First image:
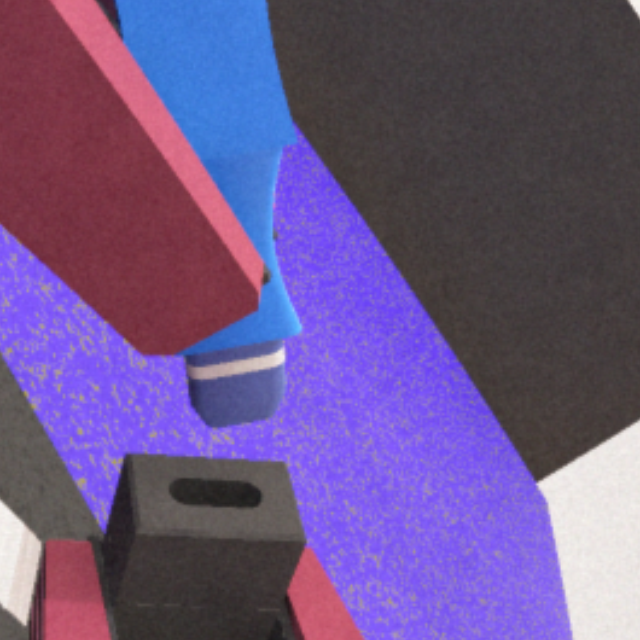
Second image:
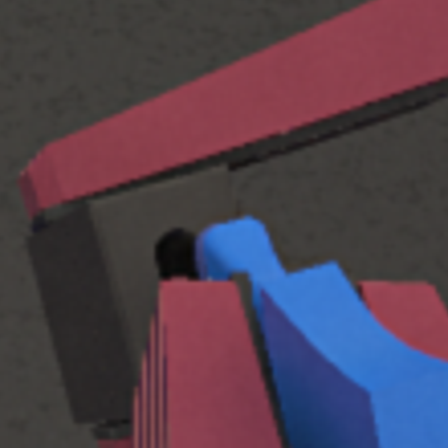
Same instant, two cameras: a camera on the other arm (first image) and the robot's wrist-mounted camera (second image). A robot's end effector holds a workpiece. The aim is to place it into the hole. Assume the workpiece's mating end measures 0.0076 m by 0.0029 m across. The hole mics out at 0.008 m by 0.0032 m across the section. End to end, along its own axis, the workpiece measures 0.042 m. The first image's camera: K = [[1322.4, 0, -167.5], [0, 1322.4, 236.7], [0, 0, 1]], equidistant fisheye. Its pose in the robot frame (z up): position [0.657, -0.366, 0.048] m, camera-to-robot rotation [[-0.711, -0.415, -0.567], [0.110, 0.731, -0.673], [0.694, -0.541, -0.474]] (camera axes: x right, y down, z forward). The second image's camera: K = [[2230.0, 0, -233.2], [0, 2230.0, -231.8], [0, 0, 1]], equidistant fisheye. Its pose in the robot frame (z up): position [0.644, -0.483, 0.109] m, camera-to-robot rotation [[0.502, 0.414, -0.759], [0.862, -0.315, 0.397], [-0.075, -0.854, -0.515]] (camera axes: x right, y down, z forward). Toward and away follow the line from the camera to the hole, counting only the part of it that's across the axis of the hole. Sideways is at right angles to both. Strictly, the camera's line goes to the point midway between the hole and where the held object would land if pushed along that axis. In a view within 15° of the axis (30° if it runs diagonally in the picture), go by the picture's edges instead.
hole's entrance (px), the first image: (215, 493)
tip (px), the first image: (240, 416)
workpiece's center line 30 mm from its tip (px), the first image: (196, 50)
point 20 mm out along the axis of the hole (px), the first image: (275, 292)
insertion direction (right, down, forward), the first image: [-0.05, 0.83, 0.55]
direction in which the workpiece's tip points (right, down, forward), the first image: [0.24, 0.88, 0.42]
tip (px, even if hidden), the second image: (219, 278)
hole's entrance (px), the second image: (189, 289)
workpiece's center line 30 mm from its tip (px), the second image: (358, 424)
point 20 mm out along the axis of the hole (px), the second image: (277, 261)
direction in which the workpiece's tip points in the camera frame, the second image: [-0.02, -0.01, 1.00]
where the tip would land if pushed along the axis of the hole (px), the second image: (186, 289)
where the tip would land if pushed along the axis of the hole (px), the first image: (216, 491)
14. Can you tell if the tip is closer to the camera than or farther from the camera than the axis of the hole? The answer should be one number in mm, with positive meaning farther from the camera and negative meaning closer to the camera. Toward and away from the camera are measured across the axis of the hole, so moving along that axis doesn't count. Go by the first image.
0.2
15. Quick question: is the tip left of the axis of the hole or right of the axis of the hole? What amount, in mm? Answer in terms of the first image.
0.0 mm
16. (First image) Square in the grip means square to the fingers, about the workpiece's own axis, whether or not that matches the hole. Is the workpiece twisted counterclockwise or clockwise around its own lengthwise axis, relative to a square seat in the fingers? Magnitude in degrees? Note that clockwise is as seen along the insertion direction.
counterclockwise, 16°
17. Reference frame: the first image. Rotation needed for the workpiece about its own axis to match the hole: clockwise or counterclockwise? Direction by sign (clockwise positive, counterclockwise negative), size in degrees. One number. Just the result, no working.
0
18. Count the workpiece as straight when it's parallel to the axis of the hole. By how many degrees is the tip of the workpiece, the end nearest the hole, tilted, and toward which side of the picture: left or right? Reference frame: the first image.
18° to the right
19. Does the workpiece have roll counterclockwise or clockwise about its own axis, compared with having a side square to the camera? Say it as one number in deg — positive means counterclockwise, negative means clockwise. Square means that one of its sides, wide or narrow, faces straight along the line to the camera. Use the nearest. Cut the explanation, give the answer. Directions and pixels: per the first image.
7
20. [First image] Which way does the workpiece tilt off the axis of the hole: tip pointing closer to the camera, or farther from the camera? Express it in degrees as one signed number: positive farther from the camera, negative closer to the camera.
0
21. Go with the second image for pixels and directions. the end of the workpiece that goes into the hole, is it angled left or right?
right
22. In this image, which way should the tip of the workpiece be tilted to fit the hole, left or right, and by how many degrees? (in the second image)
Left, 2 degrees
